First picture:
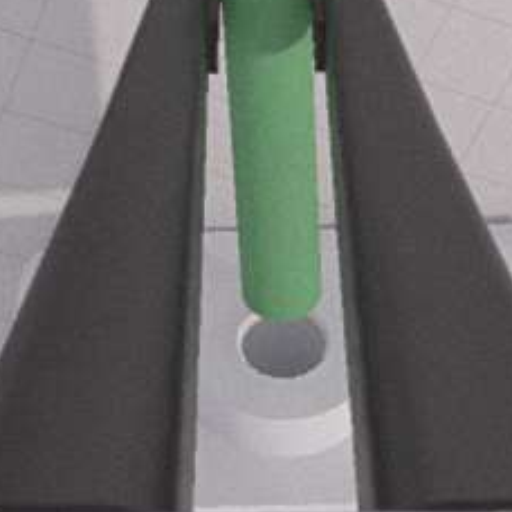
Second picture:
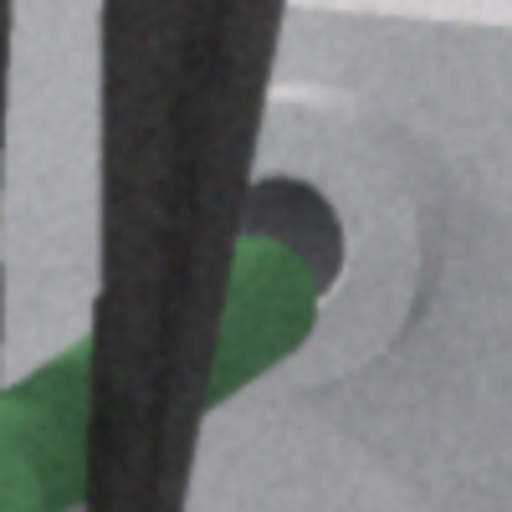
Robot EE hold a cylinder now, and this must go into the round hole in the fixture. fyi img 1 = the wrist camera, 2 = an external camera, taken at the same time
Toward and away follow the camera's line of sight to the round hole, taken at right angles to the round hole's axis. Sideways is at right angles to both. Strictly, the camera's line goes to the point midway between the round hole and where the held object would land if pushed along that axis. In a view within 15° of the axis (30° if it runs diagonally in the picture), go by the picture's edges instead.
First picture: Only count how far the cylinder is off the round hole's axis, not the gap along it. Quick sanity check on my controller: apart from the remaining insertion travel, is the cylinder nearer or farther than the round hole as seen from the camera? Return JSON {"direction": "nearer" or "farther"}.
{"direction": "farther"}
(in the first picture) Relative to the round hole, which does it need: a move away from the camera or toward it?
toward
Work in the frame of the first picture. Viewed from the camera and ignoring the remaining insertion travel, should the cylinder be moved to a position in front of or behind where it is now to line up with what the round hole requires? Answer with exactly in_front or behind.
in_front
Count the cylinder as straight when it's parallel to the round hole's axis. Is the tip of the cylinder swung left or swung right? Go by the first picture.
It's swung right.
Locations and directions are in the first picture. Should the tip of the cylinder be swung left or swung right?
It should be swung left.
